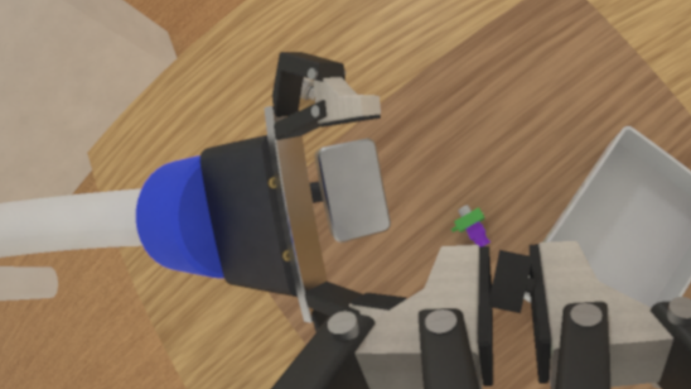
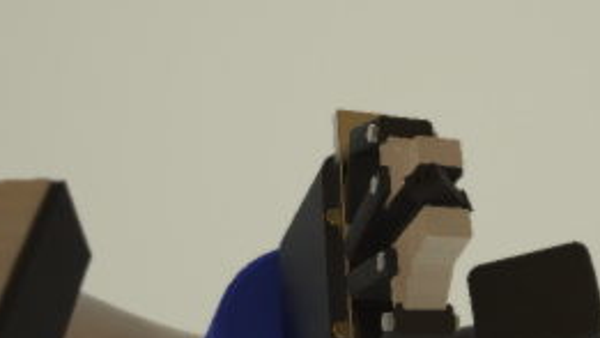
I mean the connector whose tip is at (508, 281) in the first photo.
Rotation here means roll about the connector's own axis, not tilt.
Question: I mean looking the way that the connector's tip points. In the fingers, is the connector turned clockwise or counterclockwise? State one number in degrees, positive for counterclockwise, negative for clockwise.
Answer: -14
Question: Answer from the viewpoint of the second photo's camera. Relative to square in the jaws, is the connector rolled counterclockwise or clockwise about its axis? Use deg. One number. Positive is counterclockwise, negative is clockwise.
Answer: 14
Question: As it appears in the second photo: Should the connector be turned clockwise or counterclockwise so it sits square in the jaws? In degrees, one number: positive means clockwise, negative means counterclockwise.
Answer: 14
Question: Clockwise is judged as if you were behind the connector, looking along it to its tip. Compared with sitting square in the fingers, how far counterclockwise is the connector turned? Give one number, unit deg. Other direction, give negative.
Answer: -14
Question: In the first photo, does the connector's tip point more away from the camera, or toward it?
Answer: away
